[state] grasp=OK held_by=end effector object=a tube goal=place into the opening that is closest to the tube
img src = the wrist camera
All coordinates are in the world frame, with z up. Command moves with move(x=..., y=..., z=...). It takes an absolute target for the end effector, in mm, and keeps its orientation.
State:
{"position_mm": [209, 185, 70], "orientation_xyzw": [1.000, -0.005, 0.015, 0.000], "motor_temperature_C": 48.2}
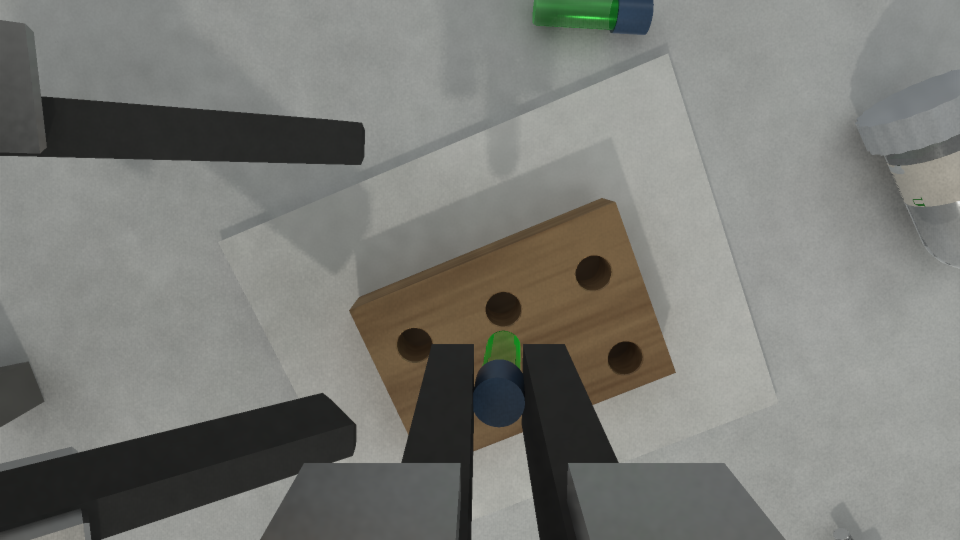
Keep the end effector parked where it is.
move(x=209, y=185, z=70)
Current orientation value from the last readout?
[1.000, -0.005, 0.015, 0.000]
